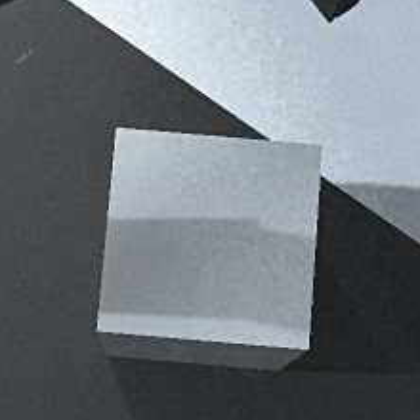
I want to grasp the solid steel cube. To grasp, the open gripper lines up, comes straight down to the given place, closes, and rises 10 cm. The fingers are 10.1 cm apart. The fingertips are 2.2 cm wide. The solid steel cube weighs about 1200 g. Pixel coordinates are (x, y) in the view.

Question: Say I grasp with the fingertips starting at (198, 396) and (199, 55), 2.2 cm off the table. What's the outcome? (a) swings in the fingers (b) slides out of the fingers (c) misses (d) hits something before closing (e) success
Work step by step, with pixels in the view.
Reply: Way in: clear.
The fingers overlap it by 3.1 cm from their tips.
Width at the pads: 5.2 cm
Once gripped, the pads press on it head-on.
Weight: about 1200 g
Center of mass: (204, 260), 0.2 cm horizontally from the middle of where it's gripped
The pads can hold that.
Answer: e
